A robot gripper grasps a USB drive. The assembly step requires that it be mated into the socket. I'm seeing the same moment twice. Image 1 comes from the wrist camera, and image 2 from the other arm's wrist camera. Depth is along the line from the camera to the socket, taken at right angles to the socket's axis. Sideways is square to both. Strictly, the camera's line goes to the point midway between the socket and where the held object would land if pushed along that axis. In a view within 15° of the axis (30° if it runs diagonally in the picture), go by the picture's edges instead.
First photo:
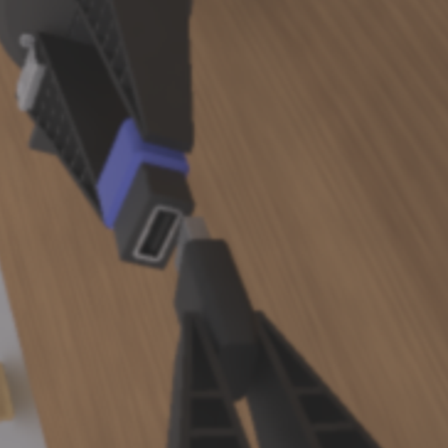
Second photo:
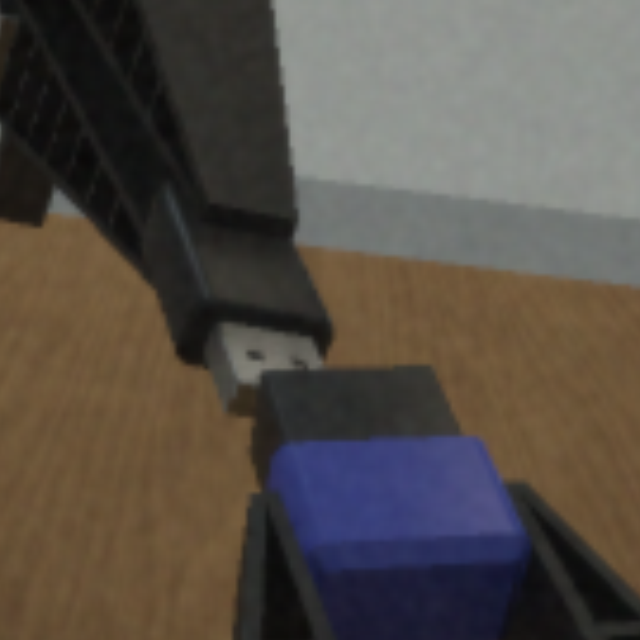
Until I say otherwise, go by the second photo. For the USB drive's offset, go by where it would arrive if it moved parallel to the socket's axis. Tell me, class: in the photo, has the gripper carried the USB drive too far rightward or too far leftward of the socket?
It has carried it too far leftward.

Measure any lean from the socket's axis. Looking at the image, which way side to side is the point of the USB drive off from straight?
Right

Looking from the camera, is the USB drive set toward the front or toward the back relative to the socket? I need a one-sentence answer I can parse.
It is set toward the back.
